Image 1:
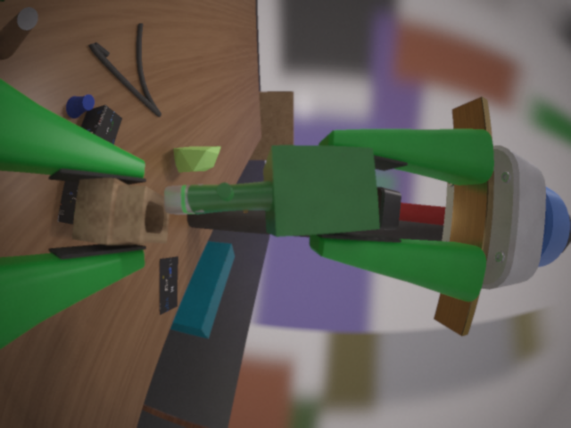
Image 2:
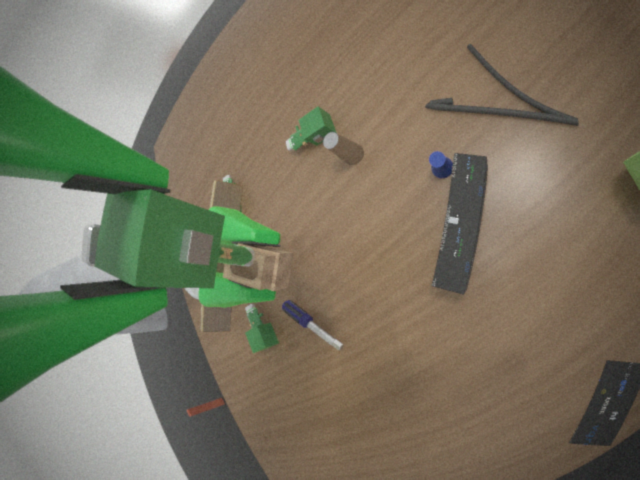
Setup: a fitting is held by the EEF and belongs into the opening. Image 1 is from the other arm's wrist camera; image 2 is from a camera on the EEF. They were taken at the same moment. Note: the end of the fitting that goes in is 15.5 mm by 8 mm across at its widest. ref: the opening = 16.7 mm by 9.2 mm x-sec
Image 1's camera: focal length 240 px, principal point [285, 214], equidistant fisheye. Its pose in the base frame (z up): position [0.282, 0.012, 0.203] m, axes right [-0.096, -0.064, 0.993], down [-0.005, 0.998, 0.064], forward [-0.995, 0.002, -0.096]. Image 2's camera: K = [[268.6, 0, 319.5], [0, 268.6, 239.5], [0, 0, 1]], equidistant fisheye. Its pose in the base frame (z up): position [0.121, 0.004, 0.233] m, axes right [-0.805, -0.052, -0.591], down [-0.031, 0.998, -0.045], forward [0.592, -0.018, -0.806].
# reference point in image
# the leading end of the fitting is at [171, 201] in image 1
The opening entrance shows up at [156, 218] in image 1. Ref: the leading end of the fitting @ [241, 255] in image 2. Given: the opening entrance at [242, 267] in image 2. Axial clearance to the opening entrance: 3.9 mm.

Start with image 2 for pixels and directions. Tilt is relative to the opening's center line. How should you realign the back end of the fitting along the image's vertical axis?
Tilt it down
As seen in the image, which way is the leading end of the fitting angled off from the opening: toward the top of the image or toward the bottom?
bottom
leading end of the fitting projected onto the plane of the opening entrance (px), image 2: [246, 255]
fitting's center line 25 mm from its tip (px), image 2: [200, 249]
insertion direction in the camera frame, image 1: [-0.99, -0.07, -0.14]
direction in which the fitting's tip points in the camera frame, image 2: [0.35, 0.15, 0.92]
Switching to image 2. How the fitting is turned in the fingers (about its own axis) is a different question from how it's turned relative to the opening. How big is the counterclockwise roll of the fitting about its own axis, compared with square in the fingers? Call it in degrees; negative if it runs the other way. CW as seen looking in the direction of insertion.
-4.4
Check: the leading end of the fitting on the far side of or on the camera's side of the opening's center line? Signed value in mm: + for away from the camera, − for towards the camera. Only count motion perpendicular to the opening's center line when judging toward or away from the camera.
-2.7
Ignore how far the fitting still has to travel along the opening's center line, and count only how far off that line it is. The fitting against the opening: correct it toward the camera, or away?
away
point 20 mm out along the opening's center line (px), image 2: [211, 270]
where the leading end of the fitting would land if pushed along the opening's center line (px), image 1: [160, 200]
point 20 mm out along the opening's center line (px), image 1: [219, 223]
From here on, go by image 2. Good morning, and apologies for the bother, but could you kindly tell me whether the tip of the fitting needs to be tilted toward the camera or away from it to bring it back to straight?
Toward
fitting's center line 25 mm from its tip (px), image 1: [250, 197]
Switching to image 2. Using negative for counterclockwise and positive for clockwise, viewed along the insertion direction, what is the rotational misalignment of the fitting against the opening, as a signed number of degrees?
-4.8°
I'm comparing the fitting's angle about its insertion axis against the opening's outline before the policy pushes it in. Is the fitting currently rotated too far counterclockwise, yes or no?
Yes.
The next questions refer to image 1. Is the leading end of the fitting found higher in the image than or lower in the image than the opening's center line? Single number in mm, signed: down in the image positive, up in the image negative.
-5.6
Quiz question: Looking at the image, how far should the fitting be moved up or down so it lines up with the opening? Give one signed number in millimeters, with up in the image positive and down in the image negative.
-5.6 mm
